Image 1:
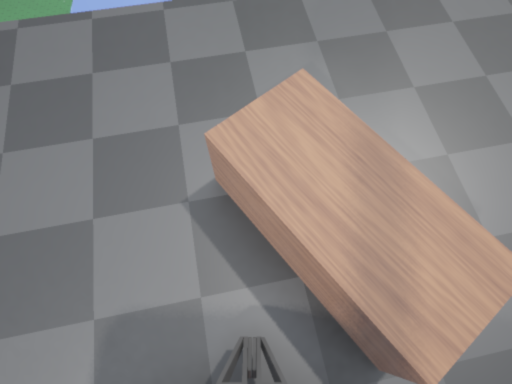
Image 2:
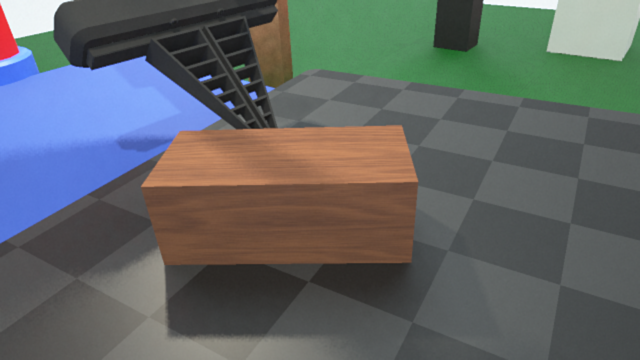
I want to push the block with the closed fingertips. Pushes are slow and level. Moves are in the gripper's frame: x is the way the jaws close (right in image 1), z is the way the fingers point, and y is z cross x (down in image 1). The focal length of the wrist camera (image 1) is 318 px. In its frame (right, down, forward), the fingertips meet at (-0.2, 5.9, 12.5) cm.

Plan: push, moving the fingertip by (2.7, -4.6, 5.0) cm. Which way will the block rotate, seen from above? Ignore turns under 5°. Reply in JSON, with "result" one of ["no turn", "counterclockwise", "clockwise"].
{"result": "clockwise"}
